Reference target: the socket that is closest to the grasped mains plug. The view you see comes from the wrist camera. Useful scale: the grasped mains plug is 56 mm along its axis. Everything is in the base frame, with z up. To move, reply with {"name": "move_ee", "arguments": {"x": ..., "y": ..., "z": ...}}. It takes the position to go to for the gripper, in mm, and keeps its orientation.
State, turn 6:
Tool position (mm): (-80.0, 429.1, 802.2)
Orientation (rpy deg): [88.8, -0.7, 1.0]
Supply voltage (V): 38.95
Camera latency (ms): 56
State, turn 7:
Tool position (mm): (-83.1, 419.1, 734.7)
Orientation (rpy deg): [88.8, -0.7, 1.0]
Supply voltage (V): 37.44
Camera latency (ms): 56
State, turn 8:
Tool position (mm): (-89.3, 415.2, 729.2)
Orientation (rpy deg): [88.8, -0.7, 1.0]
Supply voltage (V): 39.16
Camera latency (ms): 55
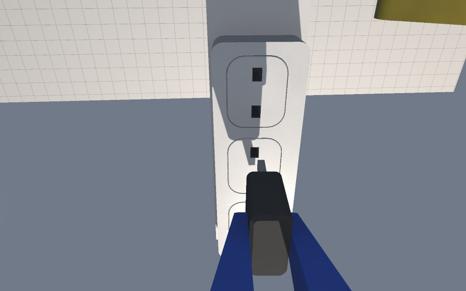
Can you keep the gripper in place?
{"name": "move_ee", "arguments": {"x": -89.3, "y": 415.2, "z": 729.2}}

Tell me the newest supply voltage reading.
39.16 V
